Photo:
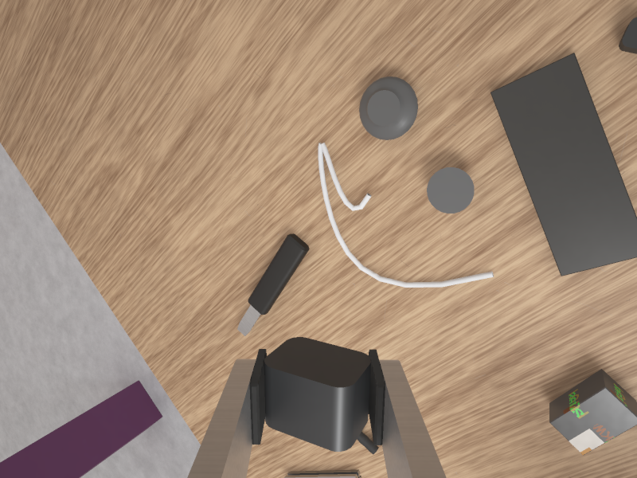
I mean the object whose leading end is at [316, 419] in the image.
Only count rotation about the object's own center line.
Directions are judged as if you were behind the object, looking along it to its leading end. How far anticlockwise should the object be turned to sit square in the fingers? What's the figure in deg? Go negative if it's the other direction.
+26.9
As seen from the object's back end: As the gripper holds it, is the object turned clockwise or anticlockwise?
clockwise
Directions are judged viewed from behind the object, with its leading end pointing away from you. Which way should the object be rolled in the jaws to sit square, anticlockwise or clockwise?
anticlockwise
